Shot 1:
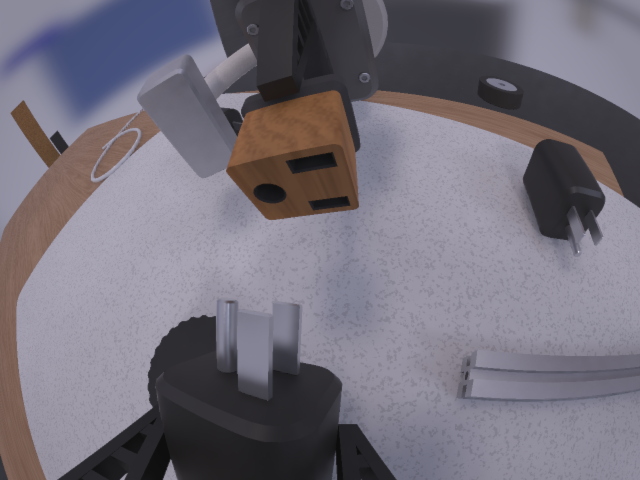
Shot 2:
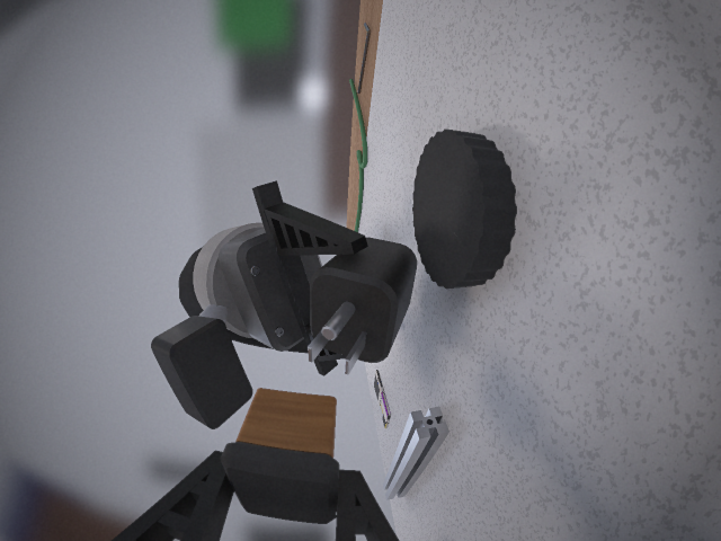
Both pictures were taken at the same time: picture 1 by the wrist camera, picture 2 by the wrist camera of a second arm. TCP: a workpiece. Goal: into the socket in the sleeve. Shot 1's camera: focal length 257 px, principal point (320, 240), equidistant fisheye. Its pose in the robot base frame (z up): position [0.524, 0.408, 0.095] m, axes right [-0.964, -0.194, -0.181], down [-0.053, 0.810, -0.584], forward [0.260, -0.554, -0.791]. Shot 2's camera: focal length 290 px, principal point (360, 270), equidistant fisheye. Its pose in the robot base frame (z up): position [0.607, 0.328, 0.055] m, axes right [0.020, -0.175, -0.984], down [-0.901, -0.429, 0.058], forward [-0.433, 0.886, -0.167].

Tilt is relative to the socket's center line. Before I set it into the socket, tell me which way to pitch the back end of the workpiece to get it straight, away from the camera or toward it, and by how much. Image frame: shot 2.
Away from the camera by 10°
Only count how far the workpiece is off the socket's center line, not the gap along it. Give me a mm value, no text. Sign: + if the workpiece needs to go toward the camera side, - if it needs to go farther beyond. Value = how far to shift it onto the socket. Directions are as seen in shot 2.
-11
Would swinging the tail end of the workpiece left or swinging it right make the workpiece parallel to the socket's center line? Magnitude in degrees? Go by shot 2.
19 degrees left
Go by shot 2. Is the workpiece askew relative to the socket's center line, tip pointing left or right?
Left
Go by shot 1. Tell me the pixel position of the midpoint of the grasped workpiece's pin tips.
(250, 303)
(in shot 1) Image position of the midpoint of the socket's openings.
(296, 189)
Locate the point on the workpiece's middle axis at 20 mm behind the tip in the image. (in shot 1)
(250, 392)
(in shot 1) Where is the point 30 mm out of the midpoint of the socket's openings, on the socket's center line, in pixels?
(283, 350)
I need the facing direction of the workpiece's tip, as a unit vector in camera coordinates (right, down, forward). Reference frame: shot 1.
[0.05, -0.99, 0.09]
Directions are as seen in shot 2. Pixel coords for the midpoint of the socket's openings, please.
(297, 422)
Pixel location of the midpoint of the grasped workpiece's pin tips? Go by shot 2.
(327, 349)
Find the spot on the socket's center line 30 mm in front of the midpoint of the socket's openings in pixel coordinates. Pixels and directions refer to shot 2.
(311, 358)
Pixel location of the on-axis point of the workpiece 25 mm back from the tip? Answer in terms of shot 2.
(357, 309)
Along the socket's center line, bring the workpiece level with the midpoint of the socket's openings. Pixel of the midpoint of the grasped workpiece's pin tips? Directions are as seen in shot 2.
(320, 396)
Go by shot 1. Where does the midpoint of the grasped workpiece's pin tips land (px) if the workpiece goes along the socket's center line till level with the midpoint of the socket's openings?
(263, 212)
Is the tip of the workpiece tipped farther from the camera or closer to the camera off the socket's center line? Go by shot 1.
Closer
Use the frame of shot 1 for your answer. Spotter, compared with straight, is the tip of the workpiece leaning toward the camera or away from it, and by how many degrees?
Toward the camera, 21°
